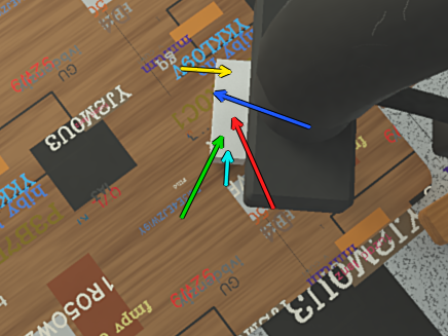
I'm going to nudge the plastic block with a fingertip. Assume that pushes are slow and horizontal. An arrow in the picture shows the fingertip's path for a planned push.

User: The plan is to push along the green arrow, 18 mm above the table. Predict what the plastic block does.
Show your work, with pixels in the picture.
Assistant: The push goes from (182, 217) to (221, 137).
In the picture, it goes mostly up.
The center of mass is at (230, 112).
The push's line passes through the center of mass.
Pushing up, through the center of mass, slides it with almost no turn.
Answer: It slides along with almost no turn.
